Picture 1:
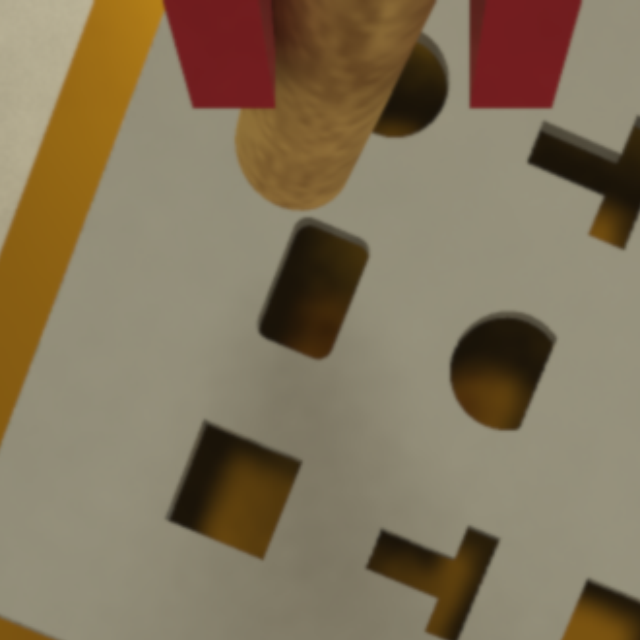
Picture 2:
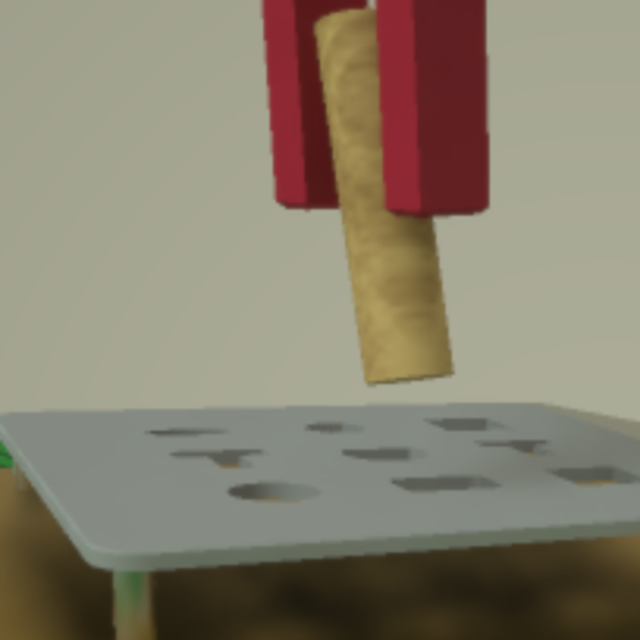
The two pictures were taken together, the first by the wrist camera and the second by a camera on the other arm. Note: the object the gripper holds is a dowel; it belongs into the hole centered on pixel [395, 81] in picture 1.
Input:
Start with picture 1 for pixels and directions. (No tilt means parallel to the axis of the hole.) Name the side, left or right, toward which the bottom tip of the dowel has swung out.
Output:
left

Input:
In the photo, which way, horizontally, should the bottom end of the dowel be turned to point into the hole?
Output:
Right

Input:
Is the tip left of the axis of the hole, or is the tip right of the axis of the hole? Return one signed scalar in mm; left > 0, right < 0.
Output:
12

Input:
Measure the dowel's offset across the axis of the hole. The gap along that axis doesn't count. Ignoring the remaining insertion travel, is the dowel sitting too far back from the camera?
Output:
No.

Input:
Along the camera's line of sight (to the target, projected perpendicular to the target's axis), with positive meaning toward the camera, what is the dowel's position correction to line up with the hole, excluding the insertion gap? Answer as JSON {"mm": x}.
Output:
{"mm": -16}

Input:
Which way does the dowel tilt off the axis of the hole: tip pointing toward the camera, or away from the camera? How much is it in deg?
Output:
Away, 1 degree
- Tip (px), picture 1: (294, 148)
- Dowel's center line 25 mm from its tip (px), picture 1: (340, 21)
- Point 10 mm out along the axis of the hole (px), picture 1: (396, 35)
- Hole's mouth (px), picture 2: (274, 491)
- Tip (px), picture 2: (409, 379)
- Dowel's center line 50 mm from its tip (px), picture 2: (363, 43)
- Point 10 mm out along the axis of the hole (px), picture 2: (274, 426)
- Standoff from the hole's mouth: 18 mm
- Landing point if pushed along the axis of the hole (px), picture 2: (408, 491)
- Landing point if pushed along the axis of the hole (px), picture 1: (304, 214)
